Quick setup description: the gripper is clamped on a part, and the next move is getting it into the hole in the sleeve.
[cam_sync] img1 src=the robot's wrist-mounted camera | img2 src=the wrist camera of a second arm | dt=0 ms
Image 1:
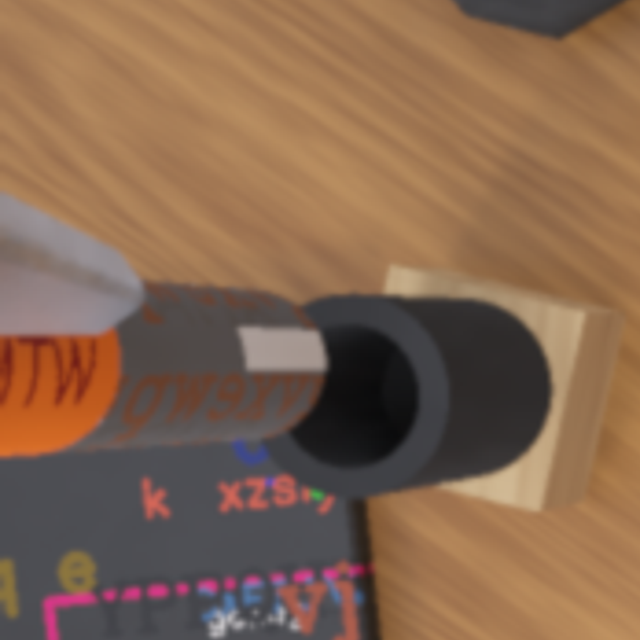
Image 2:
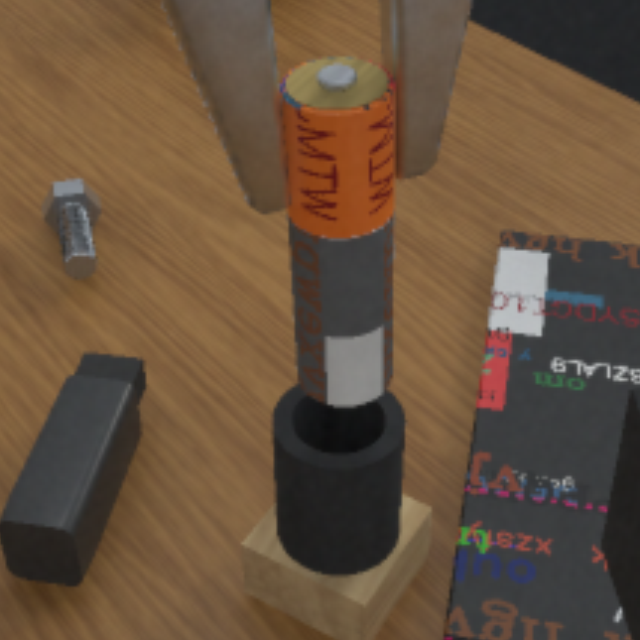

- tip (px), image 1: (254, 364)
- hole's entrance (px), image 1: (349, 396)
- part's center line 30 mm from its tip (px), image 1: (41, 362)
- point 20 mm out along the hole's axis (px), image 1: (234, 404)
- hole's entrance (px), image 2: (338, 419)
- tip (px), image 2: (344, 374)
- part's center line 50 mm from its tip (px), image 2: (337, 82)
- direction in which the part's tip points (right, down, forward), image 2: [0.06, 0.79, 0.62]
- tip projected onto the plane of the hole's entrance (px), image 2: (344, 437)
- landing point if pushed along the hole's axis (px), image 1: (330, 361)
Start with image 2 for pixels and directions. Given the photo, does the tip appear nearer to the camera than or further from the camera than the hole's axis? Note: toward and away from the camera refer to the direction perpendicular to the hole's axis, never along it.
nearer
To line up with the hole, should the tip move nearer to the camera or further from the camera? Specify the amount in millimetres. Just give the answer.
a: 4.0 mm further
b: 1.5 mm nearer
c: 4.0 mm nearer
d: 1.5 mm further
a
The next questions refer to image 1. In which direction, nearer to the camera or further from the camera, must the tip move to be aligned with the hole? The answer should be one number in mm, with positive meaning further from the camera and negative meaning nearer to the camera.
-1.8
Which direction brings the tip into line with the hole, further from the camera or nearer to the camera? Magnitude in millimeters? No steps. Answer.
nearer, 1.8 mm
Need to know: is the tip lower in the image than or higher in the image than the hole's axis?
higher
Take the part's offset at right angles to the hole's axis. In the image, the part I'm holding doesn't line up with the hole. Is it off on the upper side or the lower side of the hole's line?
upper
